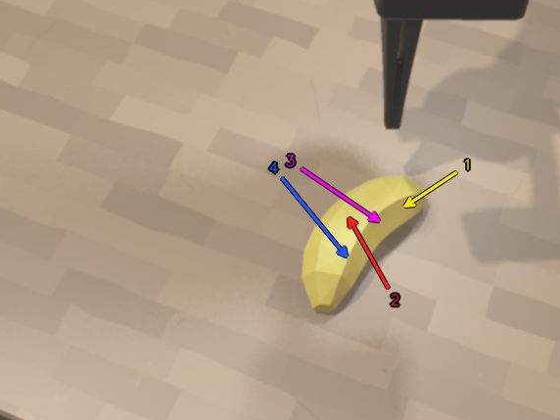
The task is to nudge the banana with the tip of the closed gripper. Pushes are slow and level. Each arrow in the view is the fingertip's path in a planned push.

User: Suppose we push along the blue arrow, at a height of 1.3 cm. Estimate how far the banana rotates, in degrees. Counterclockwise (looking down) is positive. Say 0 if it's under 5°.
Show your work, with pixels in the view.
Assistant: The push goes from [282, 178] to [346, 255].
In the view, it goes mostly down.
The center of mass is at [358, 230].
The push's line passes left of the center of mass.
Pushing down, left of the center of mass, turns it counterclockwise.
Answer: 34
